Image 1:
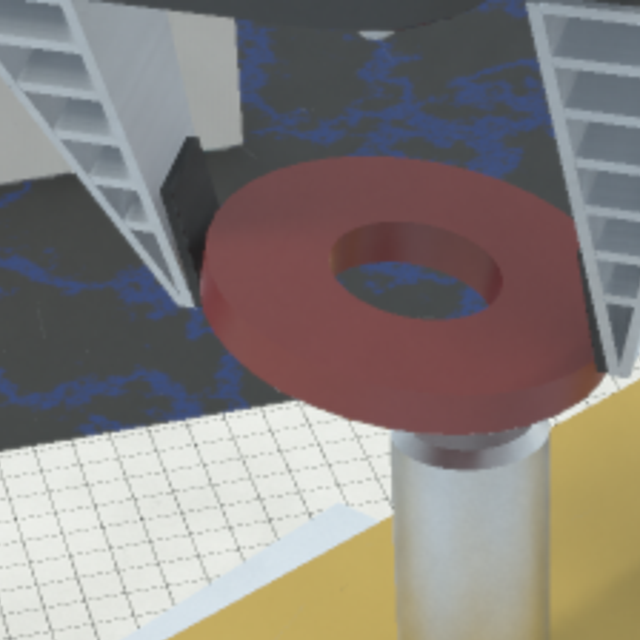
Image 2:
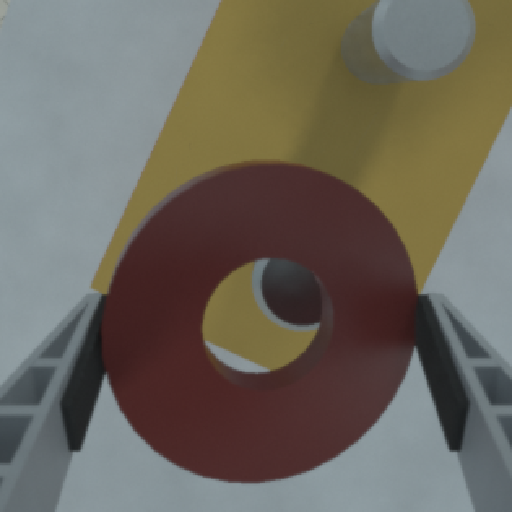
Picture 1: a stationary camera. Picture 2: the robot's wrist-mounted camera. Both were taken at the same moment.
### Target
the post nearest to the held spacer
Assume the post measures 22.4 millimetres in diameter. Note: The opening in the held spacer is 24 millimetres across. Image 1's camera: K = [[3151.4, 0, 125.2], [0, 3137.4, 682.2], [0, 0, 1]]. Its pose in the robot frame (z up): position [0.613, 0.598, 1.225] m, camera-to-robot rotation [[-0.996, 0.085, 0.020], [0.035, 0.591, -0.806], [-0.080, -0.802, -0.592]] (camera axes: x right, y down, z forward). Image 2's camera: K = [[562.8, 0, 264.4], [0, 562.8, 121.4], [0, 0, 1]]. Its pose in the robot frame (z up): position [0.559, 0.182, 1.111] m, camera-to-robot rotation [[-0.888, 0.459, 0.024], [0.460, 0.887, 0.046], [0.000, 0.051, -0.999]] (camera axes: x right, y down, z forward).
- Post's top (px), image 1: (469, 415)
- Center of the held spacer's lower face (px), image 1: (407, 310)
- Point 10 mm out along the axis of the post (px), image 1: (468, 353)
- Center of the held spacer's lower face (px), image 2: (262, 310)
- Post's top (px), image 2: (303, 284)
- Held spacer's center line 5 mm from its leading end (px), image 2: (267, 320)
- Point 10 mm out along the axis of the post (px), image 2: (306, 301)
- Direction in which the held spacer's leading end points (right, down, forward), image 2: [-0.20, -0.04, 0.98]
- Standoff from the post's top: 15.2 mm
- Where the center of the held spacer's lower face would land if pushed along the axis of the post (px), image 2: (262, 283)
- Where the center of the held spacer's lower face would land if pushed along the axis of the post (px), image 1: (410, 404)
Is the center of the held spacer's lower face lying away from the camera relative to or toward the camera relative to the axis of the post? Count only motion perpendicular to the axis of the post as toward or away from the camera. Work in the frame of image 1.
Away
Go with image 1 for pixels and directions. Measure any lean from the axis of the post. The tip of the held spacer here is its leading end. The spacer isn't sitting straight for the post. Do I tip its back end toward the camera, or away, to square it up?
Away
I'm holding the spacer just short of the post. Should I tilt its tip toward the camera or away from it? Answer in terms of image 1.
Toward the camera.
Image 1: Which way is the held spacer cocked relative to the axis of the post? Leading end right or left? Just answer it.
Left
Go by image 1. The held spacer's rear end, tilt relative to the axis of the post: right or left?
Right
